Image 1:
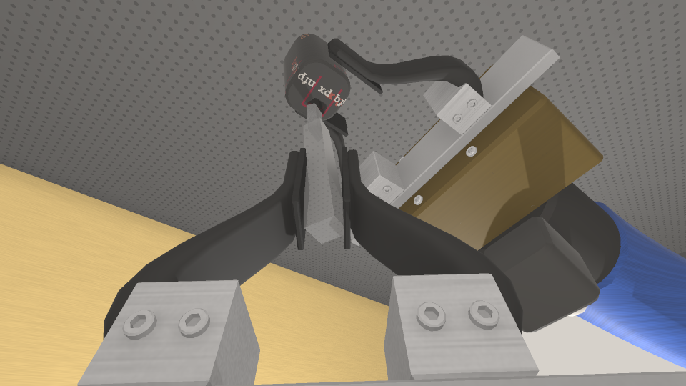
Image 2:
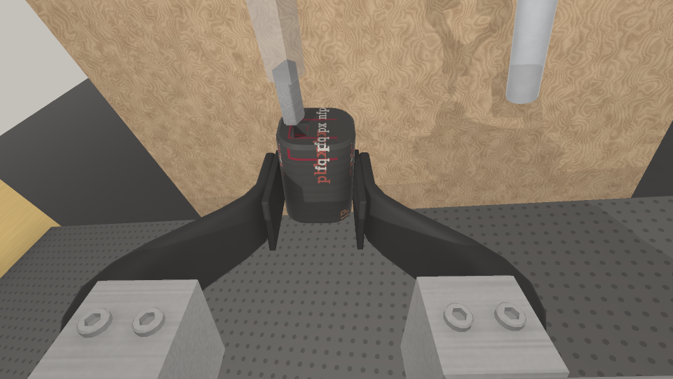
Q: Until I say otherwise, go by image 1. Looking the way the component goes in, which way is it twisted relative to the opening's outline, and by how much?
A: Clockwise, 26°
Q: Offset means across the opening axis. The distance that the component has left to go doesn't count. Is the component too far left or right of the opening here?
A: left
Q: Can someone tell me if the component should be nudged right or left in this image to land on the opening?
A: It should be nudged right.
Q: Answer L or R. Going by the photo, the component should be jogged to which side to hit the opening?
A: R
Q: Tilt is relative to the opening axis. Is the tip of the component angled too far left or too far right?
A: Too far right
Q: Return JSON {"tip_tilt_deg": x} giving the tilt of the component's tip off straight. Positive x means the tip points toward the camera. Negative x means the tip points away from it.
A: {"tip_tilt_deg": 5}
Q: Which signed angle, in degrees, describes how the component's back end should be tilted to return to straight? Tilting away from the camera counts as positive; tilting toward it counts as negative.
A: -5°
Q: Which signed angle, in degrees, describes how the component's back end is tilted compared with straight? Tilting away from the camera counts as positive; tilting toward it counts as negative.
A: +5°
